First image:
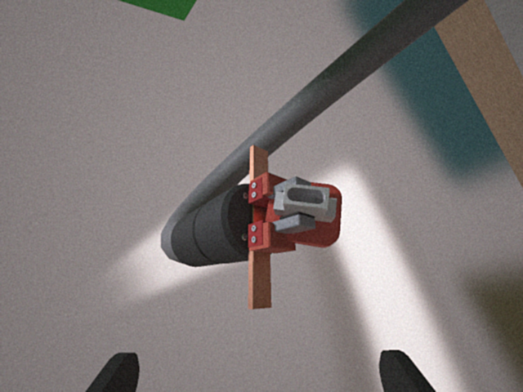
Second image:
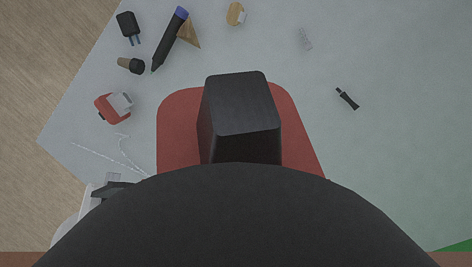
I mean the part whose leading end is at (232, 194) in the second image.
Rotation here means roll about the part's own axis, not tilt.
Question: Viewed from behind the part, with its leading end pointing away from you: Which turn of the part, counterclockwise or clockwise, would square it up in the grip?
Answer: clockwise
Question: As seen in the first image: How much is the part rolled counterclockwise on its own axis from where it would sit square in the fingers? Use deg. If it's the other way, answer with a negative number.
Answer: -11
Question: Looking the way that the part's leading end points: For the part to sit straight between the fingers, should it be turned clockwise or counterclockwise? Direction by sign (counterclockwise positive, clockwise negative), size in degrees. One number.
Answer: -11
